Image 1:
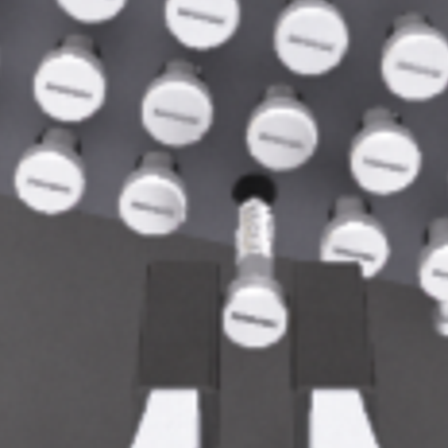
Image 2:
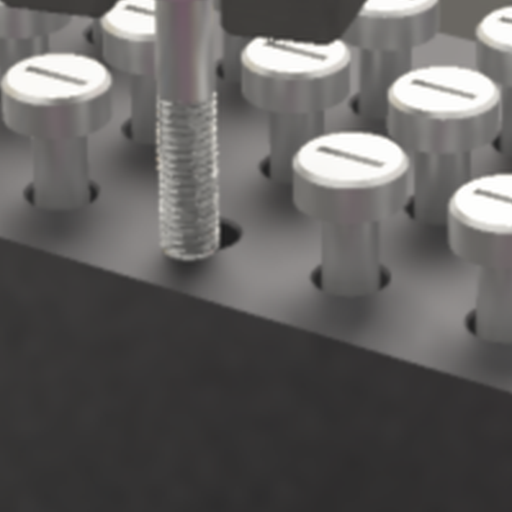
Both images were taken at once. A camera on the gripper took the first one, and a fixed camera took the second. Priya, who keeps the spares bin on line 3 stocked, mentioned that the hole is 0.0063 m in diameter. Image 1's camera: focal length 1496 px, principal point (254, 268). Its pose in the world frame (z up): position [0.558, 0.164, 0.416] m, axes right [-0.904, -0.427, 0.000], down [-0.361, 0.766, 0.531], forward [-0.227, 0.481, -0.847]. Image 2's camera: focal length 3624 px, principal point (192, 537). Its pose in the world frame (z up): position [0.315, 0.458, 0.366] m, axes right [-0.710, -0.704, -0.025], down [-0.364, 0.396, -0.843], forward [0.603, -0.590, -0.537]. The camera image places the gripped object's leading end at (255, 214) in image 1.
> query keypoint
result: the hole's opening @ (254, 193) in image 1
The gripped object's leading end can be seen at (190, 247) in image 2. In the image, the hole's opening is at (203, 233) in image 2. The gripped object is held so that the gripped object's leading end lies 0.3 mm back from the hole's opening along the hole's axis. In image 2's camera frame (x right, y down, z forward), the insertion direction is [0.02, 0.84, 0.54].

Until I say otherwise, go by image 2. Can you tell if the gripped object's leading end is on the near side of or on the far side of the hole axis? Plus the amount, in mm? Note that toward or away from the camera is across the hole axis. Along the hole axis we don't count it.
near side, 3 mm
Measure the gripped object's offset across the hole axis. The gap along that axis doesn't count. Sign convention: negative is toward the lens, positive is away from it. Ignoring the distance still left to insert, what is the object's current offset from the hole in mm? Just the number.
-3
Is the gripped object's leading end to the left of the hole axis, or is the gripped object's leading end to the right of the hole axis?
left
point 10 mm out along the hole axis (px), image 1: (254, 227)
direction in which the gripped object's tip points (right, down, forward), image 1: [0.00, -0.53, 0.85]
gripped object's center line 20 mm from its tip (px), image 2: (184, 31)
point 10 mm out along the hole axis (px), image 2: (200, 128)
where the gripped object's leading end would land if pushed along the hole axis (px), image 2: (190, 251)
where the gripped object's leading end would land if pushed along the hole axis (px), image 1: (255, 212)
